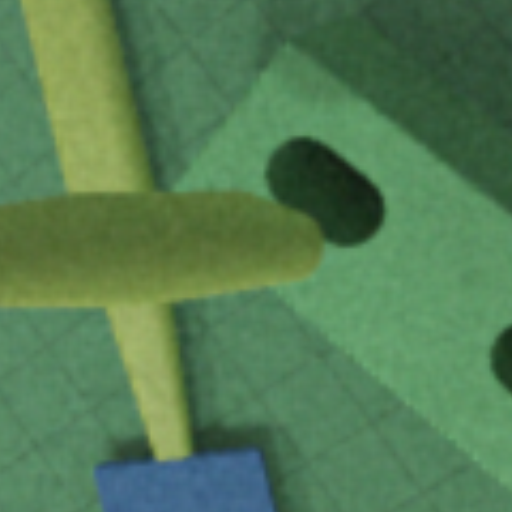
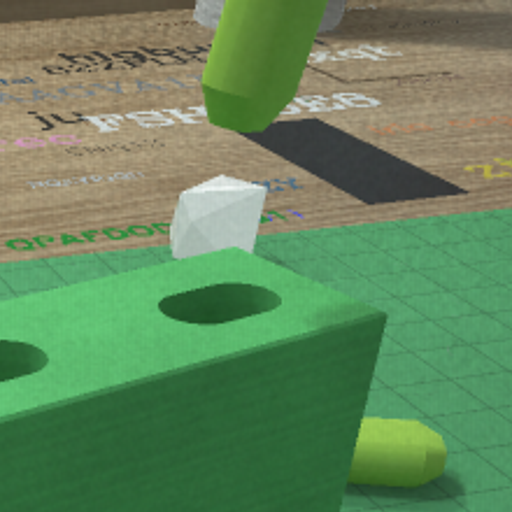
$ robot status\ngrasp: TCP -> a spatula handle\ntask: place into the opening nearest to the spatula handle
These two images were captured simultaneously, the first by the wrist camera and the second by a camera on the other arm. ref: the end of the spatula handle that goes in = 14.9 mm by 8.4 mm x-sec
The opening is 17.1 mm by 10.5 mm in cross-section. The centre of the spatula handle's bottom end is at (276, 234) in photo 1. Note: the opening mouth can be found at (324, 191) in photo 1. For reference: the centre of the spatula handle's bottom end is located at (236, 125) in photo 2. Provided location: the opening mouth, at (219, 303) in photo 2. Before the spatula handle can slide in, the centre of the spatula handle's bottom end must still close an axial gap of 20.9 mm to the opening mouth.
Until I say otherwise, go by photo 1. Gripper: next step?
Tilt the spatula handle's back end 7.6° to the right and 9.1° toward the bottom of the picture, pivoting on its leading end. Turn it 21.1° clockwise, as seen from its back end. Move the spatula handle 1.3 mm to the right and 1.6 mm toward the top of the picture. Then slide it straight in.
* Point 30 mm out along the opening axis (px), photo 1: (269, 238)
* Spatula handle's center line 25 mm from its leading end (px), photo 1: (191, 241)
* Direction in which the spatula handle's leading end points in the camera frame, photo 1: [0.54, 0.05, 0.84]
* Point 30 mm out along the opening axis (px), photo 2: (260, 44)
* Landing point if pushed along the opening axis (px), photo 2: (210, 297)
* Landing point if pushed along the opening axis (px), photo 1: (314, 202)
